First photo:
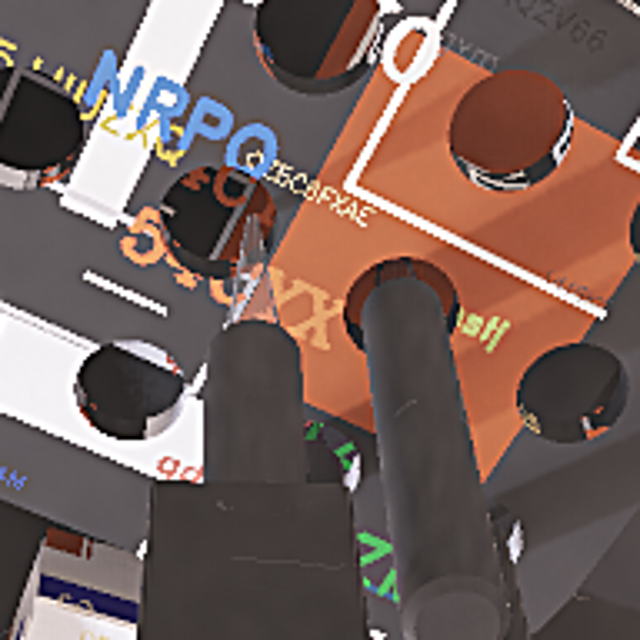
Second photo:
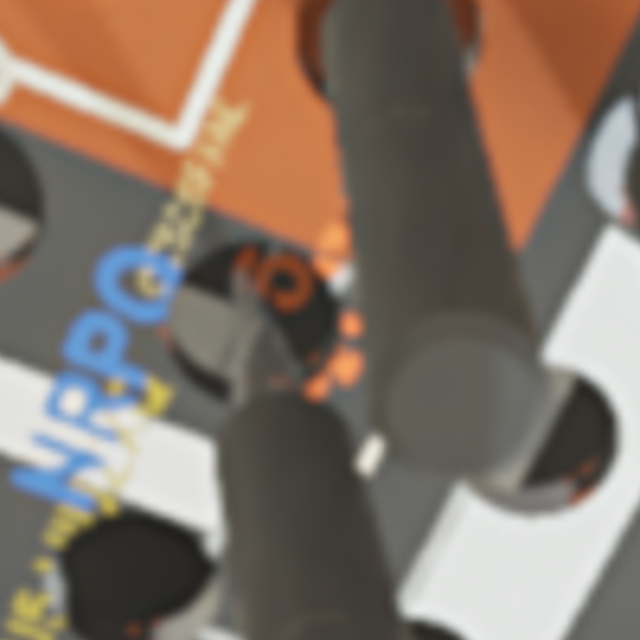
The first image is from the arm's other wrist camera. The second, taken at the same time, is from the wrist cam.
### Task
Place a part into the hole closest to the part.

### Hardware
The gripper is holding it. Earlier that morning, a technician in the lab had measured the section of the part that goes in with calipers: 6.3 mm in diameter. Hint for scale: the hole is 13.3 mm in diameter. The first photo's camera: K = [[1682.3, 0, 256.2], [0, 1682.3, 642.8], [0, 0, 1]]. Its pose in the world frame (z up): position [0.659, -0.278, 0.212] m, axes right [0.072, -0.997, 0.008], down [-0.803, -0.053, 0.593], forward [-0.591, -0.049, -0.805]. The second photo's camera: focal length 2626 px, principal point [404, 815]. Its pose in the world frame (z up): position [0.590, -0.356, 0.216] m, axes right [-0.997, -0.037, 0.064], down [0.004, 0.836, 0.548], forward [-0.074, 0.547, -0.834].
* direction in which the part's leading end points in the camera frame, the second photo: [-0.14, -0.54, 0.83]
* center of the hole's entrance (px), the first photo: [218, 223]
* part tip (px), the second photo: [243, 278]
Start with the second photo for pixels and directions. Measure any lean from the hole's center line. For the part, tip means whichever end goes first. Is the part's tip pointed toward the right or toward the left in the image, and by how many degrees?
Toward the left, 4°
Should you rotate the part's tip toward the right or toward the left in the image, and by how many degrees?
Toward the right, 4°
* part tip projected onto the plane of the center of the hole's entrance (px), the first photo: [252, 218]
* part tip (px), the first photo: [252, 219]
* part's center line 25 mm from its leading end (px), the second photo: [276, 423]
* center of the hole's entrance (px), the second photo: [254, 326]
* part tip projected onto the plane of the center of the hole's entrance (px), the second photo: [243, 277]
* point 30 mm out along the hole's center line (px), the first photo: [214, 345]
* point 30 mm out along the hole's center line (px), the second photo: [262, 510]
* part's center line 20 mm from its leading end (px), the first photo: [253, 309]
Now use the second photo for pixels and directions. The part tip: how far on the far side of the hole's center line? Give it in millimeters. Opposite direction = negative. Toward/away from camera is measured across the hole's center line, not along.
-4
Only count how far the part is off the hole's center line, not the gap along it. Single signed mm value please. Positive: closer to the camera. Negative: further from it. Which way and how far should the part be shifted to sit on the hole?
-4
